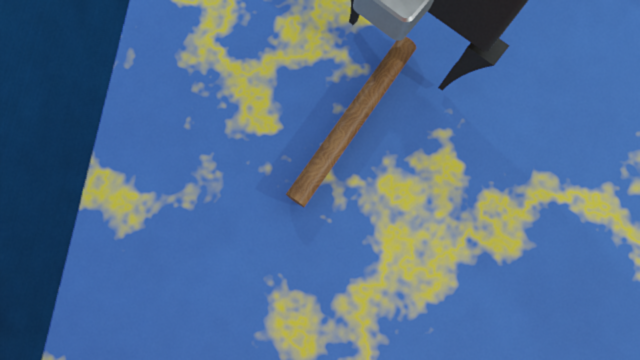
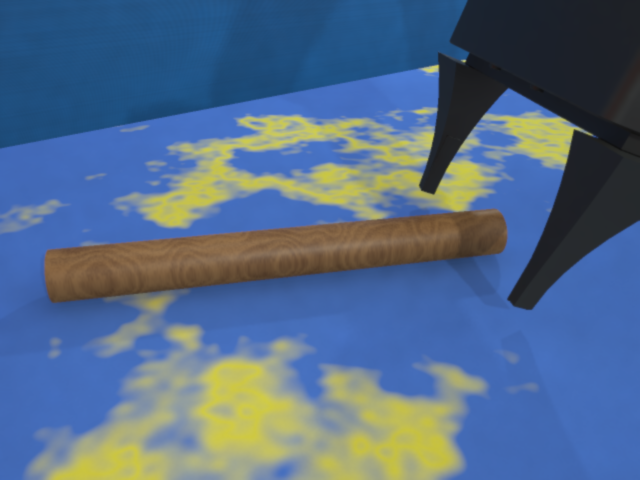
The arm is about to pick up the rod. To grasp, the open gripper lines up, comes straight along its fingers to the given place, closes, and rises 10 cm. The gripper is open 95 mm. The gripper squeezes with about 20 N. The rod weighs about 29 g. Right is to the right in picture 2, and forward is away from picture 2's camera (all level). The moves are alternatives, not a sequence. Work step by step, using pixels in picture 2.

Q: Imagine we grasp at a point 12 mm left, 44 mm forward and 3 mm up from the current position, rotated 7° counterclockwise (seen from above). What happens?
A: Open fingertips: (384, 156) and (468, 233)
Their height above the table: 9 mm
Way in: a finger hits the rod at (488, 213).
Answer: A finger hits the rod on the way in.

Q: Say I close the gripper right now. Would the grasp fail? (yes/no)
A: Open fingertips: (427, 192) and (515, 301)
Their height above the table: 6 mm
Way in: clear.
The fingers overlap it by 15 mm from their tips.
Width at the pads: 18 mm
Once gripped, the pads press on it about 5° from head-on.
Weight: about 29 g
Center of mass: (291, 251)
The pads can hold that.
Answer: no

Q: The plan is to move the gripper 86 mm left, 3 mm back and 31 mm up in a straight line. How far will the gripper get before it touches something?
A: Path of the gripper's tip: (464, 238) to (255, 167)
Height above the table: 6 mm to 37 mm
Nothing is in the way.
Answer: All the way

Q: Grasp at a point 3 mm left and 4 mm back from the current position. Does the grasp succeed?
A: Open fingertips: (423, 195) and (508, 306)
Their height above the table: 7 mm
Way in: clear.
The fingers overlap it by 14 mm from their tips.
Width at the pads: 19 mm
Once gripped, the pads press on it about 5° from head-on.
Weight: about 29 g
Center of mass: (291, 251)
The pads can hold that.
Answer: Yes.

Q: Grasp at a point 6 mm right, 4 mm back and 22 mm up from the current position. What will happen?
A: Open fingertips: (448, 153) and (549, 253)
Their height above the table: 28 mm
Way in: clear.
Between the pads: nothing. They close 8 mm short of it.
Answer: The fingers miss it, and close on air.

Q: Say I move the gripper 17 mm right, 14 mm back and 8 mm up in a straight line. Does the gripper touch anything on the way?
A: Path of the gripper's tip: (464, 238) to (517, 236)
Height above the table: 6 mm to 15 mm
Nothing is in the way.
Answer: No
